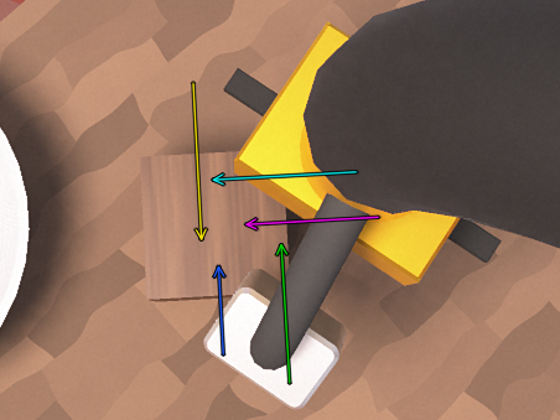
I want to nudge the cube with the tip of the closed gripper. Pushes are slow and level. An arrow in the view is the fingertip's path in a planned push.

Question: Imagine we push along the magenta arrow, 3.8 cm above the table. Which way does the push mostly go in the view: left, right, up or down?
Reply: left

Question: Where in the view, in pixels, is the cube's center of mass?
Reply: [216, 229]

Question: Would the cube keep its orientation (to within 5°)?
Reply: Yes.
